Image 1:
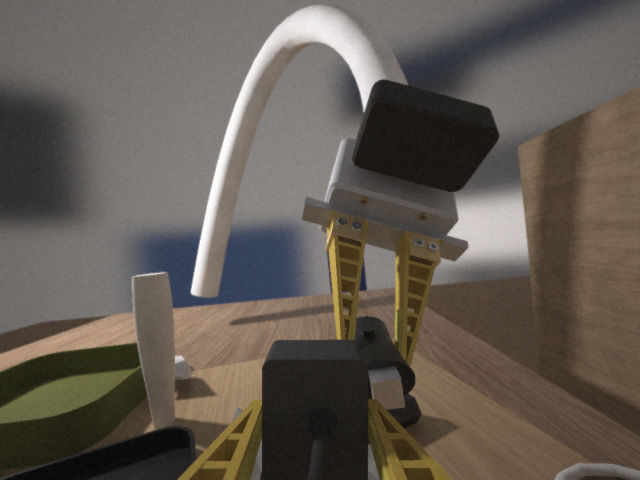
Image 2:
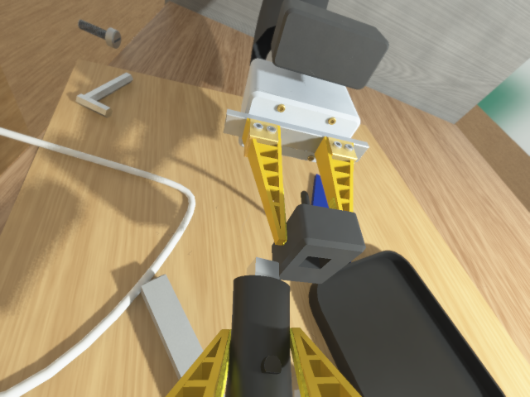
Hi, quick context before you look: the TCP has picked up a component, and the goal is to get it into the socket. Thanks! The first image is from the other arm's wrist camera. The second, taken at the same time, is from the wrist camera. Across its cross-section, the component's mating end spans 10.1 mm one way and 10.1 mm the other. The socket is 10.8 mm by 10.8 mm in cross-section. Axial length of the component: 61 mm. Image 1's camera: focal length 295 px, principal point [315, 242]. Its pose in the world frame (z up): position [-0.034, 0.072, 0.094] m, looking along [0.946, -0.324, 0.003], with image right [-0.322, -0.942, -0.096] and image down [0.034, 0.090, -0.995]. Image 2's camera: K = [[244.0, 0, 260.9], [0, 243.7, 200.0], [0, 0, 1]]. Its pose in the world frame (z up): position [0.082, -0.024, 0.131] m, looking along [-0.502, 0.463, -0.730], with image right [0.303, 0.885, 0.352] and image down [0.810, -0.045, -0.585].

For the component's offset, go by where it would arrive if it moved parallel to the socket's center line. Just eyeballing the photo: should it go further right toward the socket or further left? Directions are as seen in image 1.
It should go further left.

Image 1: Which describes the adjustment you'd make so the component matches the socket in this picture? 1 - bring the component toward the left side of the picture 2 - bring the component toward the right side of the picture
1

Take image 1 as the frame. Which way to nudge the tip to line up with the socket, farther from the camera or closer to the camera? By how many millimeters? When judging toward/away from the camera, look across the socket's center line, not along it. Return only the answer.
closer, 9.0 mm

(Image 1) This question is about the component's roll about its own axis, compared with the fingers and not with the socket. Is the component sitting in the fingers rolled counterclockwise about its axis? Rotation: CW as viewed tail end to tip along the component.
no

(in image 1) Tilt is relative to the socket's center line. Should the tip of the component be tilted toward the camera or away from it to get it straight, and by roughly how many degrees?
Toward the camera, 3°

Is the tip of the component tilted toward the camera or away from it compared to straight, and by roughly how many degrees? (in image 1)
Away from the camera, 3°

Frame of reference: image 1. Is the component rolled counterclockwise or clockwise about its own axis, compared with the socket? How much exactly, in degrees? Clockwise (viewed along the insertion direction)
clockwise, 8°

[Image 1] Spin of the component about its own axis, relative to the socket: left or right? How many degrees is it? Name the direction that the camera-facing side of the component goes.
left, 8°

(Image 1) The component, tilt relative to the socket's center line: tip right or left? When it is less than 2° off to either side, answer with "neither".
left
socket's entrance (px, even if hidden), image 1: [321, 388]
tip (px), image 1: [388, 395]
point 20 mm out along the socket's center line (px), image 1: [320, 363]
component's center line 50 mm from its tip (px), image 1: [367, 338]
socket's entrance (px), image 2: [314, 262]
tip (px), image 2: [262, 264]
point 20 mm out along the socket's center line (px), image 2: [321, 312]
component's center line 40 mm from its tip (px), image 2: [259, 384]
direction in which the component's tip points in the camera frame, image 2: [0.02, -0.74, 0.67]
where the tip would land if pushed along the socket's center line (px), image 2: [262, 260]
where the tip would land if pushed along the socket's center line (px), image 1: [389, 398]
